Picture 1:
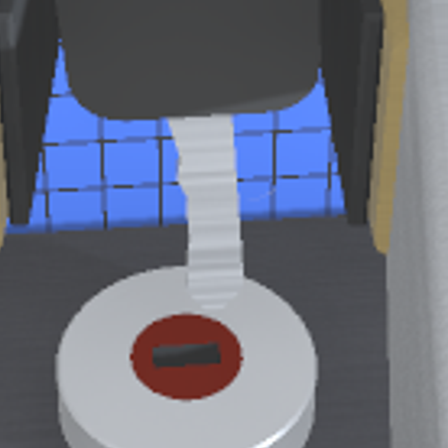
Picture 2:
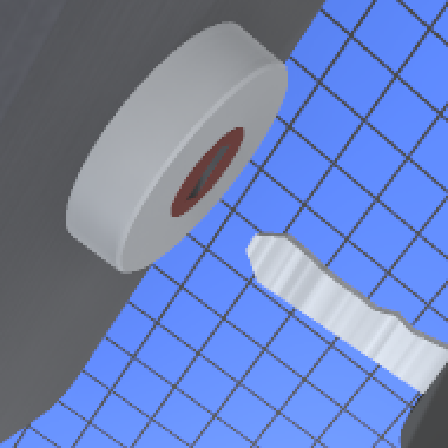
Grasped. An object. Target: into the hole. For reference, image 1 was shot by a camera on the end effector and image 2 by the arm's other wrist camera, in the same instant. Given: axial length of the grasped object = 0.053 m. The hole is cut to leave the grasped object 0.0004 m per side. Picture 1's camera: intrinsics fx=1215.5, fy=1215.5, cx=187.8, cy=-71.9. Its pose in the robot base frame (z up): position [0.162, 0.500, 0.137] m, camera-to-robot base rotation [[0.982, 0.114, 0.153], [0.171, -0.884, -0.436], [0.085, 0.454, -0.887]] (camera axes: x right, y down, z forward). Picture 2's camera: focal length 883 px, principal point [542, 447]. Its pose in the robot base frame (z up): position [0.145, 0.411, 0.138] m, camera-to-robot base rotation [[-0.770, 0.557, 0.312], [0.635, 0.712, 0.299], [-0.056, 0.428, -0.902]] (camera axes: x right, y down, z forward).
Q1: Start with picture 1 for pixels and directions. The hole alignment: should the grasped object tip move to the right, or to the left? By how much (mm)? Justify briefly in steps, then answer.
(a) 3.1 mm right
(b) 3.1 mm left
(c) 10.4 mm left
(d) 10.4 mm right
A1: Tip at [213, 301], hole at [186, 355]
Gap along the axis ≈ 8.4 mm
Pushed straight in, it lands at [213, 355]
Its miss has a component of 26.5 px to the right
Scale that way ≈ 8.55 px/mm
Offset = 26.5 / 8.55 = 3.1 mm
So: b
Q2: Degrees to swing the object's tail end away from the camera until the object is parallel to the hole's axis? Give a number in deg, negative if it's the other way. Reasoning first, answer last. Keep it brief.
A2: If it were straight, the object would be seen about 46° from end-on
It's seen about 46° from end-on
Its tail end leans 46 - 46 = 0°
So: 0
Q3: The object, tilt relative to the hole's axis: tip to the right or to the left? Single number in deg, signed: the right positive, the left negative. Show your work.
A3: Tip at [213, 301]
30 mm back along its center line: [195, 82]
If it were straight, that would be at [216, 81]
The difference has a component of 21.5 px to the left
At about 9.75 px/mm, that's 21.5 / 9.75 = 2.2 mm
Its tail end leans asin(2.2 / 30) = 4° that way, so its tip points to the right
So: 4
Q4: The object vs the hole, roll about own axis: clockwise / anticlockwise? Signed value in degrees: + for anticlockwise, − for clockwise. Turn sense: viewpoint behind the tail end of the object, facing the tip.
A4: -5
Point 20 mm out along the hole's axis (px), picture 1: [186, 221]
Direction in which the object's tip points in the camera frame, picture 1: [0.07, 0.89, 0.45]
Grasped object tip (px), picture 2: [253, 240]
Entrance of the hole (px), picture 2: [207, 172]
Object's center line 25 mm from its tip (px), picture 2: [427, 360]
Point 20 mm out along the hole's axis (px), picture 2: [347, 284]
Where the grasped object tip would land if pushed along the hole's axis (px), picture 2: [193, 193]
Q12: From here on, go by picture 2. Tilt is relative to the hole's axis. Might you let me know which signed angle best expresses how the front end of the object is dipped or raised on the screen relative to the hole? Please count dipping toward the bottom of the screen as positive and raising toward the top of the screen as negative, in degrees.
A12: +4°
